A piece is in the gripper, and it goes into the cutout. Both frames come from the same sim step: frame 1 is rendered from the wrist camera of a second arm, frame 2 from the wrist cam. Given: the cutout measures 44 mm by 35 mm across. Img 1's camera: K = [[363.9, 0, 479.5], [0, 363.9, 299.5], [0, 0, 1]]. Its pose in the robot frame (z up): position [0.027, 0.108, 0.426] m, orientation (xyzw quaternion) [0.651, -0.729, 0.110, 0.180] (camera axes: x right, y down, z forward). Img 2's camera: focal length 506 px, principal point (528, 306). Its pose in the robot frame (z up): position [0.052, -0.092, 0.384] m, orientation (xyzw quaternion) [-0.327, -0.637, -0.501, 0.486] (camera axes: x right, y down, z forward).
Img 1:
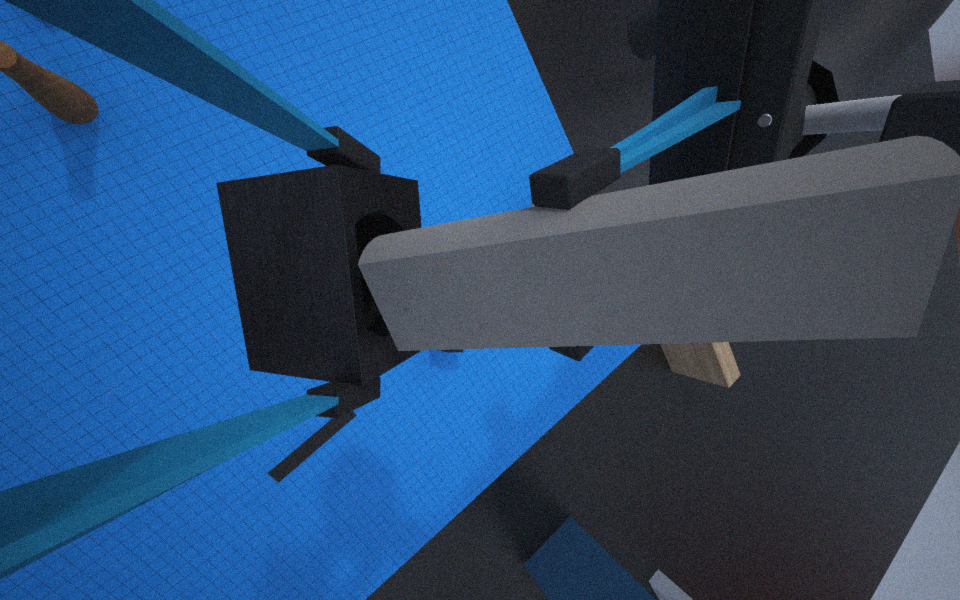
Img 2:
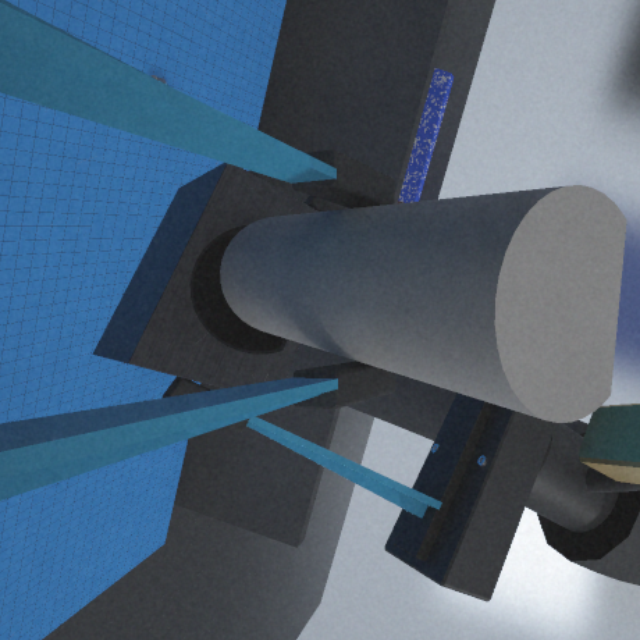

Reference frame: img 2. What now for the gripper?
Swing the piece's back end 5.2 degrees up in the image and 3.1 degrees away from the camera, pivoting on its tip. Turn it 20.2 degrees clockwise, as seen from its back end. Move the piece 4 mm down in the image and 6 mm towards the camera. Then push it straight in.
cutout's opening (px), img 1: (386, 274)
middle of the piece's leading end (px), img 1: (396, 292)
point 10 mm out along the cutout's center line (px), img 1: (409, 274)
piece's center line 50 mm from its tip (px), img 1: (531, 278)
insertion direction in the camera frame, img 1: [-0.92, -0.02, 0.38]
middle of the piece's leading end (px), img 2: (286, 275)
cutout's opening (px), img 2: (265, 289)
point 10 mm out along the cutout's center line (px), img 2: (277, 288)
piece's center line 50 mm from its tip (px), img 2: (355, 282)
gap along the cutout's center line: 6 mm
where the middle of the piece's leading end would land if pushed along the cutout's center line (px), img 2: (279, 276)
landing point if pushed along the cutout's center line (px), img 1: (383, 292)

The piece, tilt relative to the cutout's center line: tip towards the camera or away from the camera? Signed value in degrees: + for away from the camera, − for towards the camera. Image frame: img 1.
0.9
